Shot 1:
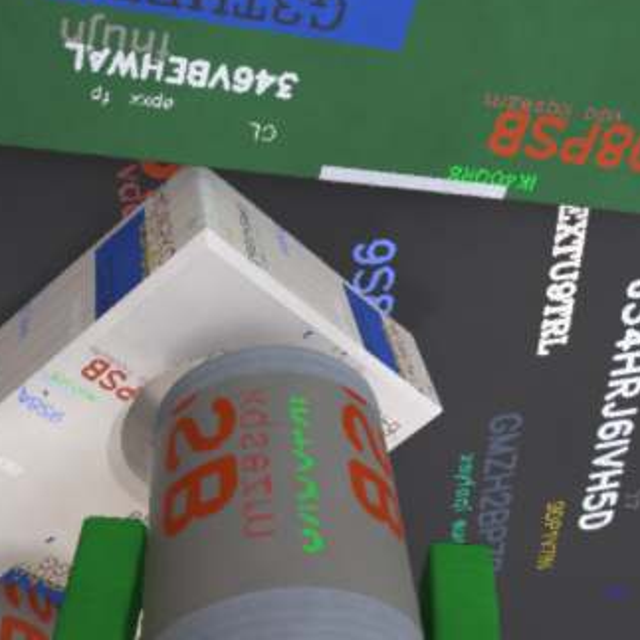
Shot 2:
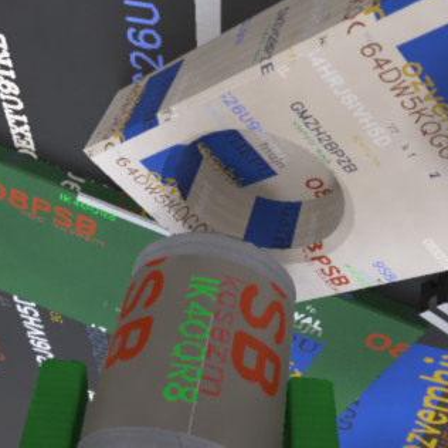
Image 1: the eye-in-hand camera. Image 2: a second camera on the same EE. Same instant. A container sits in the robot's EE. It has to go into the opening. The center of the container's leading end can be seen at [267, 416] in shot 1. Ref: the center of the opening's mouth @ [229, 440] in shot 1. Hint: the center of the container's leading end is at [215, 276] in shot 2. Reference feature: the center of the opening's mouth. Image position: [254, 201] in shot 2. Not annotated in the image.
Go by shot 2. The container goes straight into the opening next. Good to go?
No. Swing the container's tail end 5.6° left and 2.3° to the far side, pivoting on its leading end. Shift the container 2.6 mm right and 14.2 mm to the near side. Then push it straight in.
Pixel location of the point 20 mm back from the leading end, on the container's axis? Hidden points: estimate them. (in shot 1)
[275, 543]
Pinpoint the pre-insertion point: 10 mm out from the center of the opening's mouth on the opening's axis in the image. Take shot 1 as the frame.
[237, 493]
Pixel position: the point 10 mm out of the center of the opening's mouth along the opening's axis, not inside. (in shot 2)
[241, 244]
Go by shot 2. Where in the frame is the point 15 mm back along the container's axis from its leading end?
[200, 349]
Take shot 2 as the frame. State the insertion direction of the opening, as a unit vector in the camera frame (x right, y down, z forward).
[0.28, -0.64, 0.71]
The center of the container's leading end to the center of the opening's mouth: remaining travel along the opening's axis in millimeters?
8.8 mm
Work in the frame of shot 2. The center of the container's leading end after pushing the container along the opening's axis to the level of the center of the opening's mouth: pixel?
[228, 240]
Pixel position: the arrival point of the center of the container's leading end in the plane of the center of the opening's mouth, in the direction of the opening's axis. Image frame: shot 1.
[258, 371]
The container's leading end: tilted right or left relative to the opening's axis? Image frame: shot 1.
Right
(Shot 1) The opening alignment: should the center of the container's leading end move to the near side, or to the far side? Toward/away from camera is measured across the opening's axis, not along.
Far side
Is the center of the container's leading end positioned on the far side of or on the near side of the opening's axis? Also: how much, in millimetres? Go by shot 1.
13.0 mm to the near side
